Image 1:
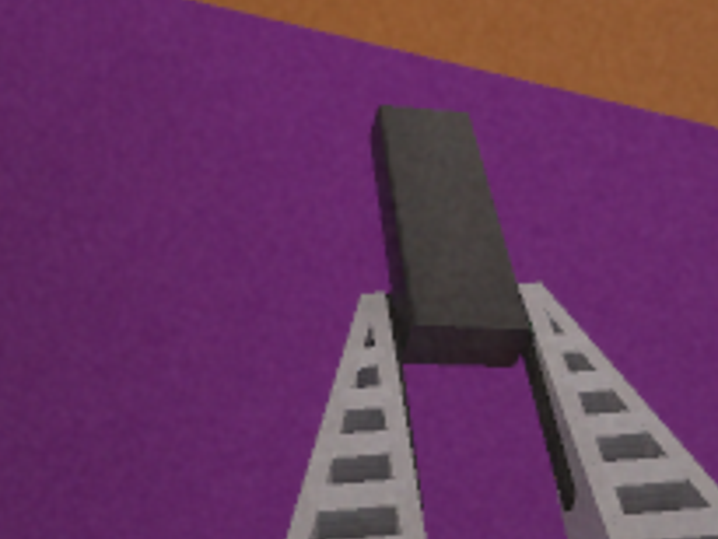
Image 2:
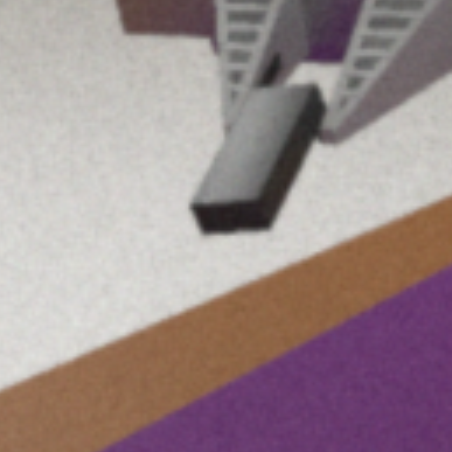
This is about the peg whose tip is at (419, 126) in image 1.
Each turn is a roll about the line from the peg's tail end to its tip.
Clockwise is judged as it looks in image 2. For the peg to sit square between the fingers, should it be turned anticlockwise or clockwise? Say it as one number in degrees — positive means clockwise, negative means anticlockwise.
+10
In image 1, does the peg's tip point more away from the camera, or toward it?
Away
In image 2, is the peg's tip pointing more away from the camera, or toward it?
Toward
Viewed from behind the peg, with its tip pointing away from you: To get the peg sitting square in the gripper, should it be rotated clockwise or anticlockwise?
Anticlockwise
